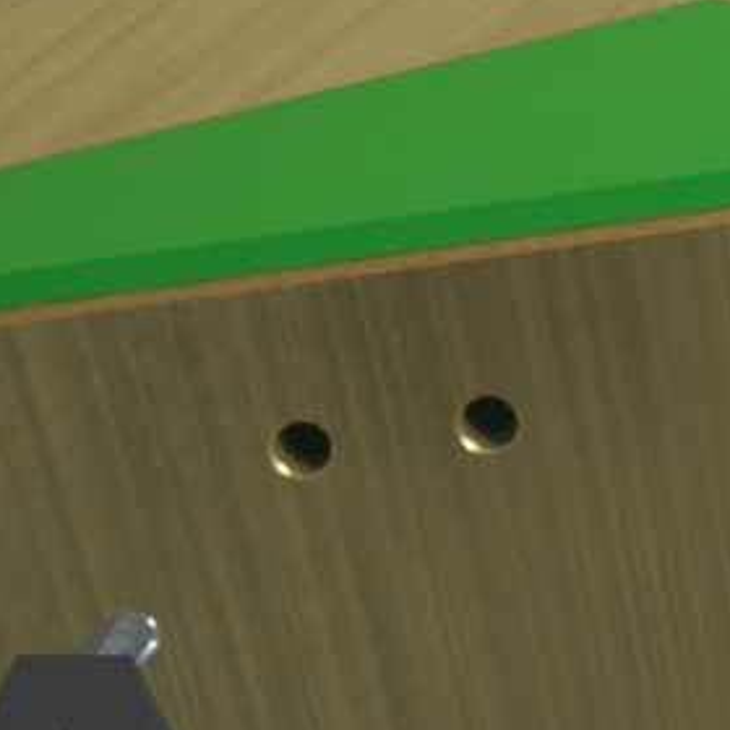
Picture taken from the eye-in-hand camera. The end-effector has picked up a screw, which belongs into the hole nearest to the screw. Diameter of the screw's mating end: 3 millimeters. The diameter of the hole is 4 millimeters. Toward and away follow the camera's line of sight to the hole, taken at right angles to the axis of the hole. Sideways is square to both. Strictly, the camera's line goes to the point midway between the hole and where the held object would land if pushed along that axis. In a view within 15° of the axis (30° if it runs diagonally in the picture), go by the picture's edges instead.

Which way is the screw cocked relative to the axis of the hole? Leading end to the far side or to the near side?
Far side
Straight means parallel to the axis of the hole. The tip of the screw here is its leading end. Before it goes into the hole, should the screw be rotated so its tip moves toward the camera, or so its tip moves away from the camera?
It should be rotated so its tip moves toward the camera.
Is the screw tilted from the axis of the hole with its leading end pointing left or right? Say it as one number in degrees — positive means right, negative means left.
+7
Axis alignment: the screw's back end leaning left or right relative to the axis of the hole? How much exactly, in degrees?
7° left
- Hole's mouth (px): [301, 449]
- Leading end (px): [132, 636]
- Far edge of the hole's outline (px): [287, 471]
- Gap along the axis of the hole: 24 mm
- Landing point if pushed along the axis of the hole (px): [273, 433]
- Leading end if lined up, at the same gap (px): [169, 657]
